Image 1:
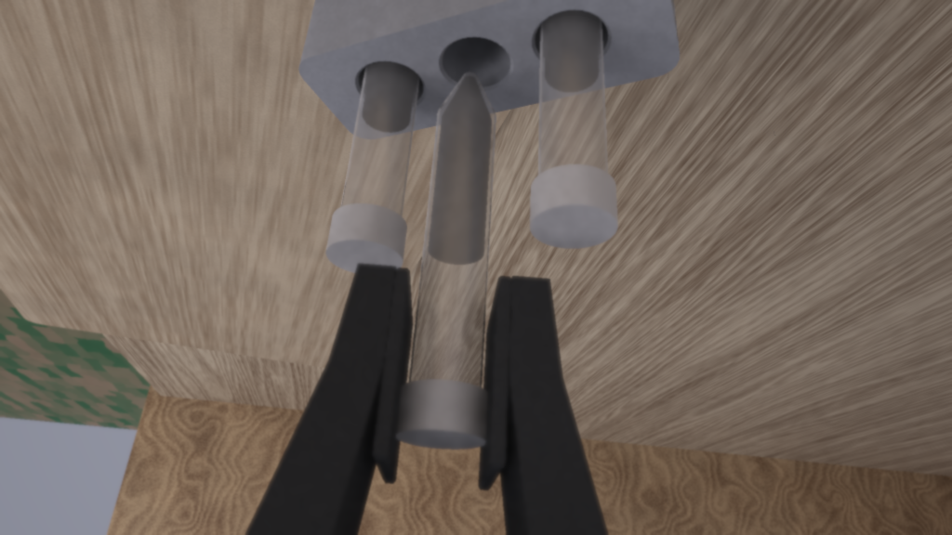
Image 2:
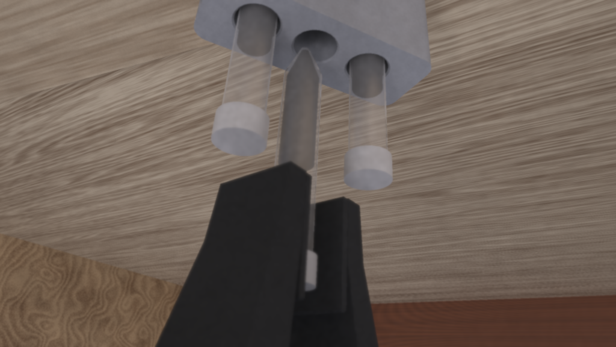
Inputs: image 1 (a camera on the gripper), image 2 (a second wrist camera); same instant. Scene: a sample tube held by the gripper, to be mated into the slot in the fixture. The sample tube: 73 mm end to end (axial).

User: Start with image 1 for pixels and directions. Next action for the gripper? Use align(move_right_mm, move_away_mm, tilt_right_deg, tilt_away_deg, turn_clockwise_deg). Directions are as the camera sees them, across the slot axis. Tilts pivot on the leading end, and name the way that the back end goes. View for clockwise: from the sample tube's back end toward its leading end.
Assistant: align(1.0, -3.3, 0, 0, 0)
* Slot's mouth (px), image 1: [476, 65]
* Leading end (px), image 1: [470, 77]
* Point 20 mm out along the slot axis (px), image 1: [469, 146]
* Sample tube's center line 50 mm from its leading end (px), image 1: [452, 300]
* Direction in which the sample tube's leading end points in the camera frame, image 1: [0.06, -0.89, 0.45]
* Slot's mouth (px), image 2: [315, 47]
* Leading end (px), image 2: [305, 50]
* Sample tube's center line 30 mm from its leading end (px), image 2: [298, 130]
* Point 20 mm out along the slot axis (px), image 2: [311, 99]
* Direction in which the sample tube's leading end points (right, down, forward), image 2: [0.06, -0.89, 0.45]
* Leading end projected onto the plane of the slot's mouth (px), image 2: [305, 50]
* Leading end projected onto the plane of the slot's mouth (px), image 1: [470, 76]
